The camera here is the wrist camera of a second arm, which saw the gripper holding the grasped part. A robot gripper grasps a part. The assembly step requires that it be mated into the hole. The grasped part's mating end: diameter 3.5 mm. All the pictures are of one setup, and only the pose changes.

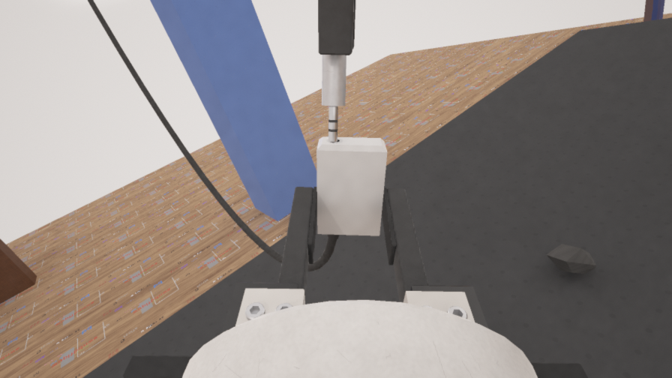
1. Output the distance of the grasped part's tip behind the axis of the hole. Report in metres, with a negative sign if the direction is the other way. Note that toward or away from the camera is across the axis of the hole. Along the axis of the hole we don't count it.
-0.0083
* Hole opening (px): (334, 140)
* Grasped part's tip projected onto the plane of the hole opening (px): (332, 147)

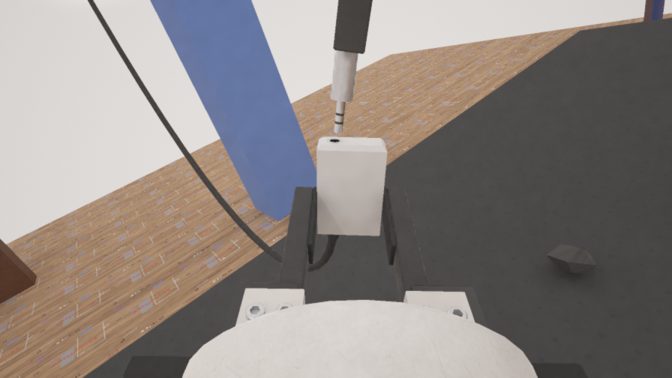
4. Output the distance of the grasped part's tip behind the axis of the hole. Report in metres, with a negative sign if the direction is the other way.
0.0025
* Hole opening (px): (334, 140)
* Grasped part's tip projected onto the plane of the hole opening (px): (337, 138)

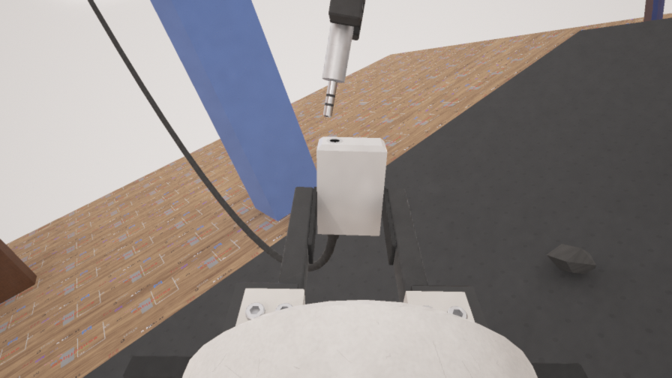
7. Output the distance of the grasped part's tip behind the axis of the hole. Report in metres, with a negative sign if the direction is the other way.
-0.0029
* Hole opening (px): (334, 140)
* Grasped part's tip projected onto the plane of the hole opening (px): (327, 143)

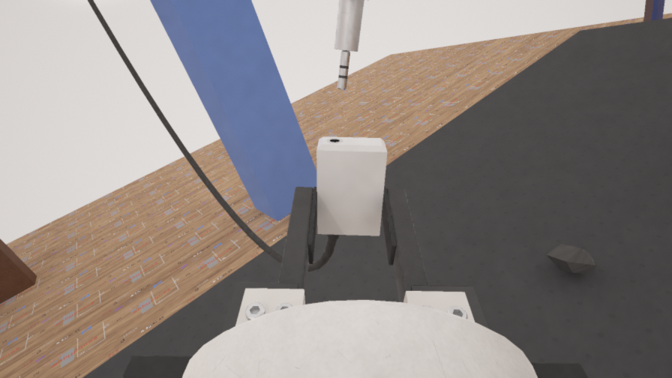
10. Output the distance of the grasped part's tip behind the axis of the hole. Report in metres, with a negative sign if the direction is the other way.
0.0004
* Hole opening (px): (334, 140)
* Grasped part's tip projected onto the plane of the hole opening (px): (340, 140)

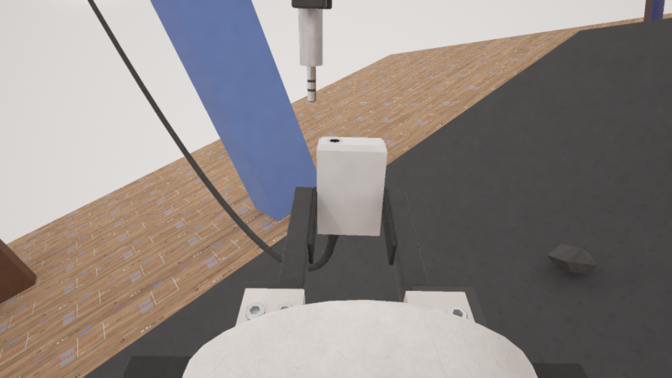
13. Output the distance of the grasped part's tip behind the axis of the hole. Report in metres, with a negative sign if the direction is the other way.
0.0039
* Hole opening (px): (334, 140)
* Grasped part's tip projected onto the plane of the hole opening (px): (312, 137)

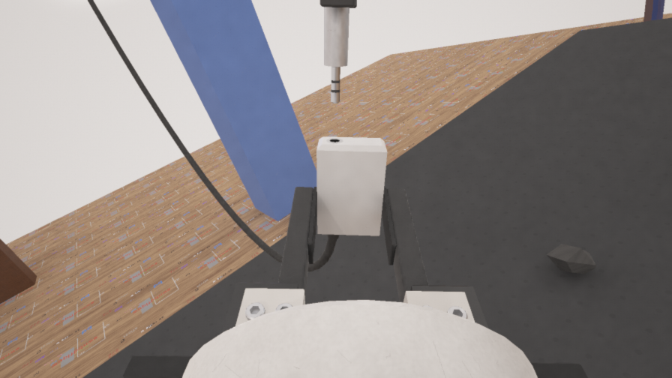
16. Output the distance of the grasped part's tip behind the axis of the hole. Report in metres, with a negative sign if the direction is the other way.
0.0000
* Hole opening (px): (334, 140)
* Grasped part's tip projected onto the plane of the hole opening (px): (334, 140)

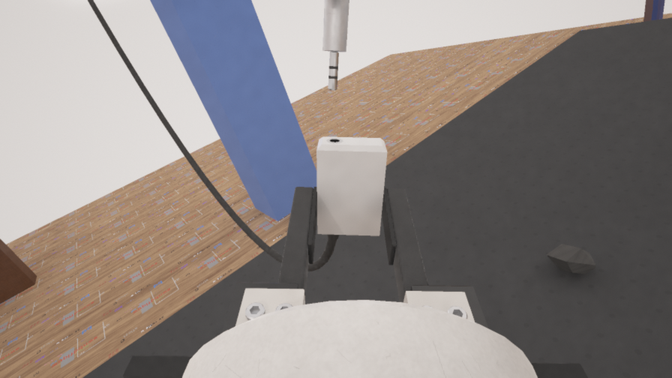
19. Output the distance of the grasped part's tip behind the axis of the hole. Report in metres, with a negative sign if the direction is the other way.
0.0001
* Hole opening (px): (334, 140)
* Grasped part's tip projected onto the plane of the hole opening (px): (331, 140)

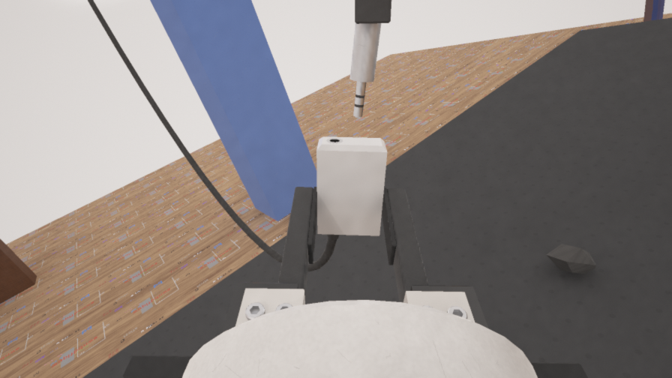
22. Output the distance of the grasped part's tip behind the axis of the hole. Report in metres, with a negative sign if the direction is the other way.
-0.0045
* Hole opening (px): (334, 140)
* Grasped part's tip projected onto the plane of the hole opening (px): (356, 145)
